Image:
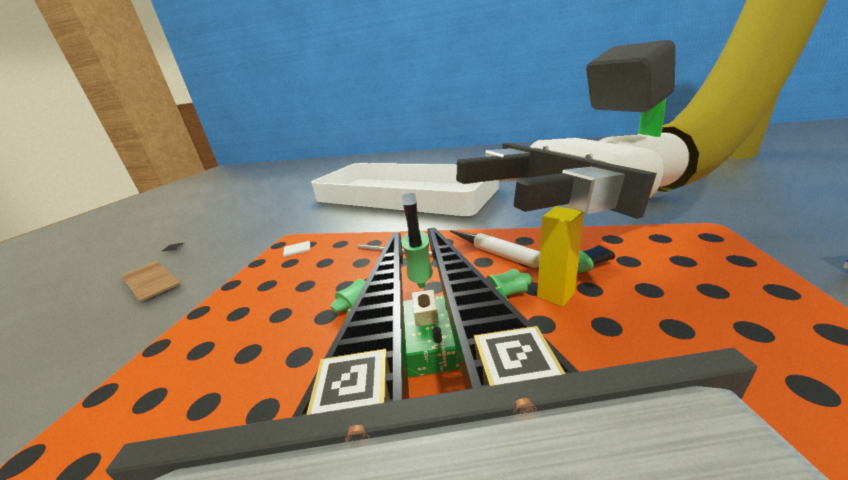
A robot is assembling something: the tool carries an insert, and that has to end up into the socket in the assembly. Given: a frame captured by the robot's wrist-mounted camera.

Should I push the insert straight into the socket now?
Yes. It's lined up and straight, so push it straight in.
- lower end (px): (421, 284)
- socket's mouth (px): (423, 300)
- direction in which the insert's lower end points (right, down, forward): [0.12, 0.88, 0.45]
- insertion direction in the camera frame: [0.12, 0.88, 0.45]
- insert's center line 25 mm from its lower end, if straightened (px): (415, 244)
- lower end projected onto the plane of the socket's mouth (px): (423, 300)
